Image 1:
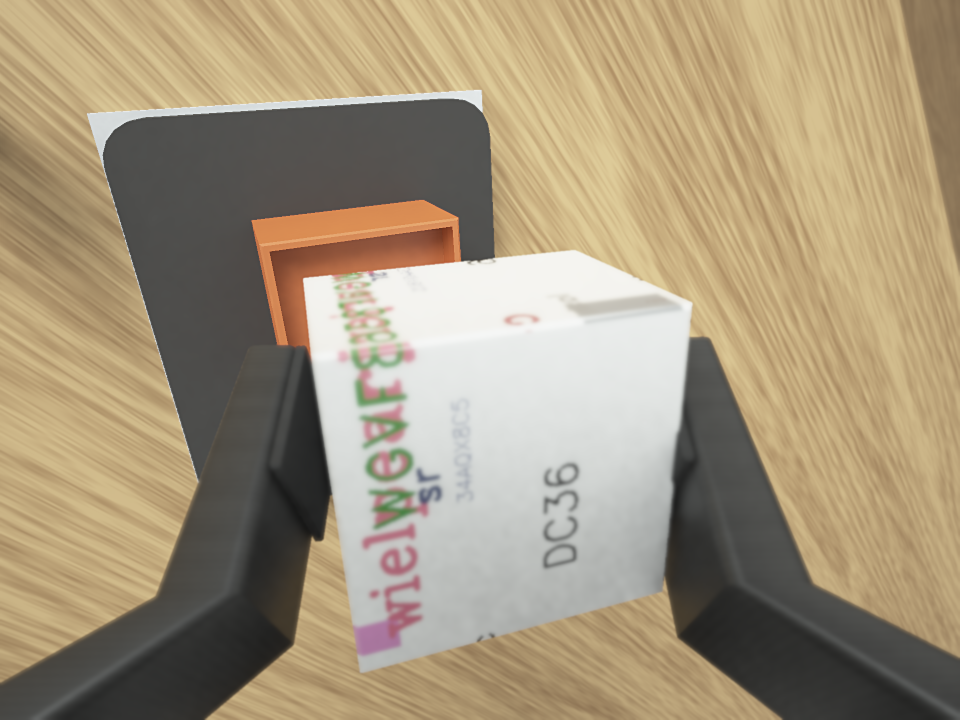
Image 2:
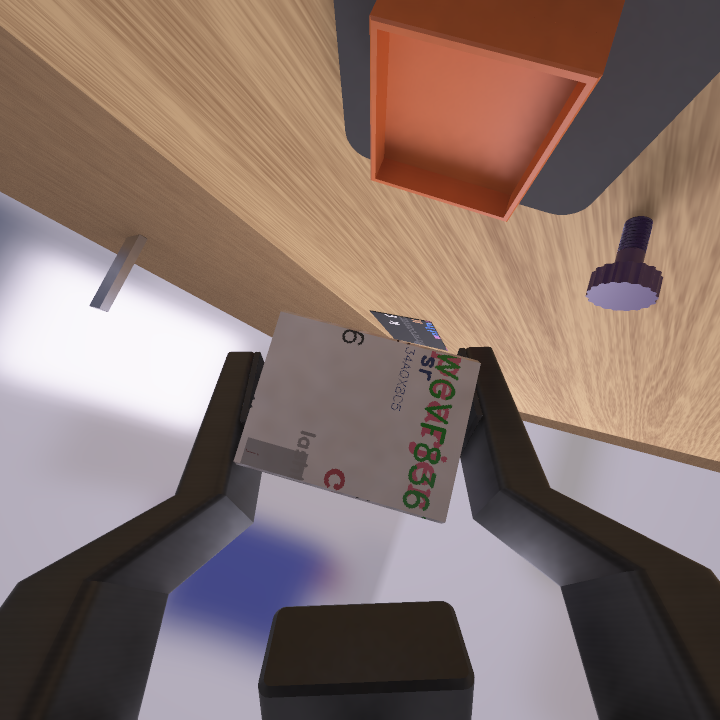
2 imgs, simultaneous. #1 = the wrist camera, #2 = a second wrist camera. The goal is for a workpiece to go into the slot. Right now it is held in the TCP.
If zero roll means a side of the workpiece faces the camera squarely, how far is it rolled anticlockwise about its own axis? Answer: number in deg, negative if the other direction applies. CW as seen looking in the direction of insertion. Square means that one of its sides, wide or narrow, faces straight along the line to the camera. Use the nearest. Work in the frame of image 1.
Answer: -25.7

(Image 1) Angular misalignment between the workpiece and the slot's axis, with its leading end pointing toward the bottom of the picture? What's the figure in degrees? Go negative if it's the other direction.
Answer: 2.2

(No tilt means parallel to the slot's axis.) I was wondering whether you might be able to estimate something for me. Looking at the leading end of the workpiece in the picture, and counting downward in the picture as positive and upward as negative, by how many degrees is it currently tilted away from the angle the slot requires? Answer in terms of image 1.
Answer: +2.2°

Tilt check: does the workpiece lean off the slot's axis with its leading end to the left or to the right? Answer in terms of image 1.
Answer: right

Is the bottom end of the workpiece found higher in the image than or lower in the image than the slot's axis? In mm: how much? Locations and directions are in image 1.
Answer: 7.4 mm higher

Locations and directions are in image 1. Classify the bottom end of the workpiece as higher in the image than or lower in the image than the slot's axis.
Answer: higher

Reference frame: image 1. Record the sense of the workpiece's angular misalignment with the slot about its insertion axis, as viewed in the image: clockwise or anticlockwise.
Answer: clockwise
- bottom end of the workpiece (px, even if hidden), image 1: (453, 388)
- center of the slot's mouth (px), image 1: (376, 324)
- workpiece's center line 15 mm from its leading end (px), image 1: (487, 443)
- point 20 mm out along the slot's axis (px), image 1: (403, 362)
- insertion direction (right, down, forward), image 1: [-0.38, -0.38, 0.85]
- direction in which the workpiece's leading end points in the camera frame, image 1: [-0.29, -0.35, 0.89]
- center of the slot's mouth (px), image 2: (453, 143)
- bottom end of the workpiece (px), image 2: (376, 352)
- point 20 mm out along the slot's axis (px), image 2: (423, 223)
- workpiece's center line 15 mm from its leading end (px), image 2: (358, 422)
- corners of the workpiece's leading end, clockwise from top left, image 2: (284, 310), (477, 360), (437, 379), (314, 347)
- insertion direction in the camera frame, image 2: [0.35, -0.92, 0.17]
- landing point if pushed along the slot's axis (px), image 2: (446, 169)
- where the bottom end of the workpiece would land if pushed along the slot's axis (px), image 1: (372, 289)

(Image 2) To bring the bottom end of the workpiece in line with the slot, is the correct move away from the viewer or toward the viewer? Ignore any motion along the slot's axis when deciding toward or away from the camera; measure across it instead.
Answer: toward
